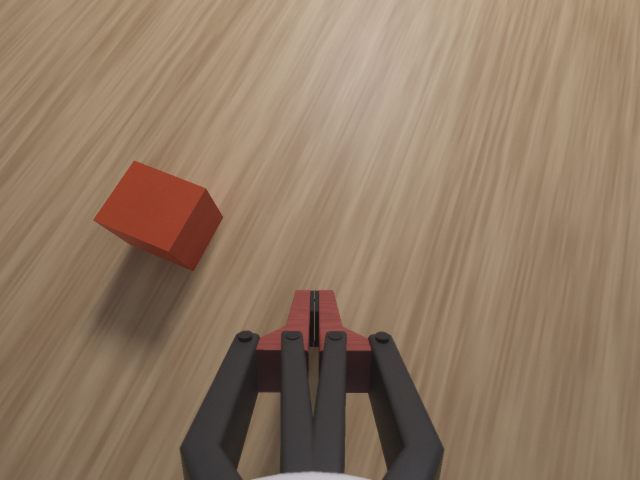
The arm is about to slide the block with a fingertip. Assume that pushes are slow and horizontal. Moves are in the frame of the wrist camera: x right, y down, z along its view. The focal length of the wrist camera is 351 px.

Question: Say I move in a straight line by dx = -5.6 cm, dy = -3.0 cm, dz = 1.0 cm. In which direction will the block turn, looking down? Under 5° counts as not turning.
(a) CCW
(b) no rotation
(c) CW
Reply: b

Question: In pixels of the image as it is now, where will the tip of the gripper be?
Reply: (193, 236)

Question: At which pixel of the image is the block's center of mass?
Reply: (165, 218)
